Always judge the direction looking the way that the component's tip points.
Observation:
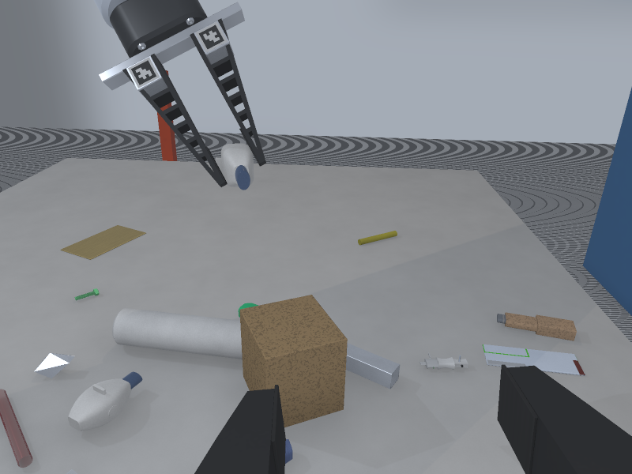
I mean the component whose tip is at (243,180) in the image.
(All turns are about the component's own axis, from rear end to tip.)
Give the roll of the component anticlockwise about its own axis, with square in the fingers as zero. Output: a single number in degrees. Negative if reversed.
26
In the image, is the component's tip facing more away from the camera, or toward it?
Toward
